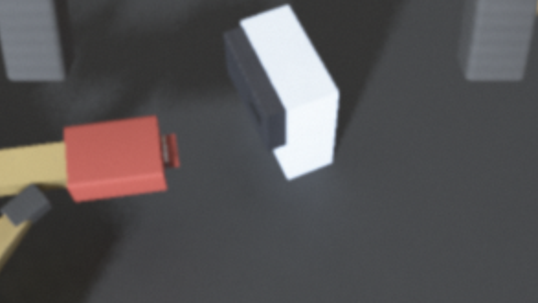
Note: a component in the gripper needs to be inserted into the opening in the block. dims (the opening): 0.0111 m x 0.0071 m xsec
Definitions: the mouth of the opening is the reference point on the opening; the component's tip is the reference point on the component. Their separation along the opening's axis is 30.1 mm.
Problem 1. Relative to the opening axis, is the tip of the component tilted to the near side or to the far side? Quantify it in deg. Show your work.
If it were straight, the component would be seen about 86° from end-on
It's seen about 92° from end-on
Its tail end leans 92 - 86 = 6° to the far side, so its tip points to the near side
Final answer: 6° to the near side
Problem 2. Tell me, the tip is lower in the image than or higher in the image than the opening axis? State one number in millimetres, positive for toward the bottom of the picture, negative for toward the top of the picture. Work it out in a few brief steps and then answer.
Tip at (177, 150), opening at (254, 110)
Gap along the axis ≈ 30.1 mm
Pushed straight in, it lands at (258, 120)
Its miss has a component of 10.8 px toward the bottom of the picture
Scale that way ≈ 2.88 px/mm
Offset = 10.8 / 2.88 = 3.8 mm
Final answer: 3.8
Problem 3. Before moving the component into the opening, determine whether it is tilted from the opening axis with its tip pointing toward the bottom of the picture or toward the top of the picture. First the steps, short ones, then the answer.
Tip at (177, 150)
50 mm back along its center line: (33, 168)
If it were straight, that would be at (39, 200)
The difference has a component of 31.7 px toward the top of the picture
At about 2.94 px/mm, that's 31.7 / 2.94 = 10.8 mm
Its tail end leans asin(10.8 / 50) = 12° that way, so its tip points toward the bottom of the picture
Final answer: down
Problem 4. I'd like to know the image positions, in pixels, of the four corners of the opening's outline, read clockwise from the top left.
(247, 92), (260, 117), (260, 127), (248, 103)
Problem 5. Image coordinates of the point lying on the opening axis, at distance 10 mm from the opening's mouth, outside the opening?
(227, 120)
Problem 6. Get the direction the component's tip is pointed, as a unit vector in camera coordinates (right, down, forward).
[0.99, -0.13, 0.10]
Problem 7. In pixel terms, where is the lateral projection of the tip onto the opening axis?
(173, 140)
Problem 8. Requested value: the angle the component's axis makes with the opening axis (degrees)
14
